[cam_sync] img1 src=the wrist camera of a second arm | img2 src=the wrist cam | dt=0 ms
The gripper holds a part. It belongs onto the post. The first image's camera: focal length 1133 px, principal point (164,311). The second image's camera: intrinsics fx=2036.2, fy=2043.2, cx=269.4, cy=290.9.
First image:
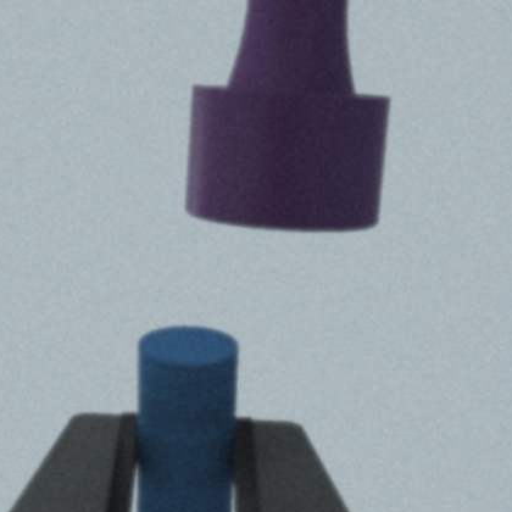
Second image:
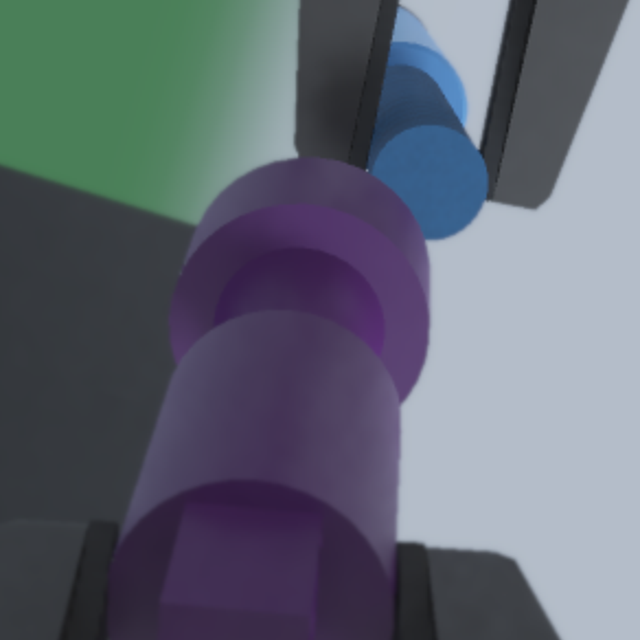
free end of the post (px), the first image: (188,344)
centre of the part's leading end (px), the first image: (280,217)
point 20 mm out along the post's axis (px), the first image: (192,155)
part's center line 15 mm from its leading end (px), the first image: (292,74)
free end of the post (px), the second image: (429,183)
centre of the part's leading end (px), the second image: (309,273)
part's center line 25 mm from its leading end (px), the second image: (288,385)
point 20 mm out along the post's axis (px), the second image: (444,222)
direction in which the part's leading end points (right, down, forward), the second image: [0.08, -0.34, 0.94]
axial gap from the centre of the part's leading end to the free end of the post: 11.7 mm
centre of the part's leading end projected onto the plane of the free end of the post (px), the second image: (308,247)
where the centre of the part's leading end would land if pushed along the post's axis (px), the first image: (275,319)
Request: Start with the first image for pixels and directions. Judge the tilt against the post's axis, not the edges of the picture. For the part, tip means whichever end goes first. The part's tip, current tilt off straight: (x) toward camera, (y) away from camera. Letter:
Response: x
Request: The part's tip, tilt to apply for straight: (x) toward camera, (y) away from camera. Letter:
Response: y
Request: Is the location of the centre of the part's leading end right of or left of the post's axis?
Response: right
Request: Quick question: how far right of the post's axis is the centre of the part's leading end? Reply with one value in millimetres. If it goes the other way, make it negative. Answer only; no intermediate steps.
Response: 9.2
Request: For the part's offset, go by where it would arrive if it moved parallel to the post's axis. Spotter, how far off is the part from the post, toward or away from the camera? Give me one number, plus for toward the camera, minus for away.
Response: -8.2 mm
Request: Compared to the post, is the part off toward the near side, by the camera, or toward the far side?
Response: Toward the far side, 8.2 mm.
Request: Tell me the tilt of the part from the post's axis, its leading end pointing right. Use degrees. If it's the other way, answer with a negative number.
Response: -2
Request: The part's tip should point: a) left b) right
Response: b
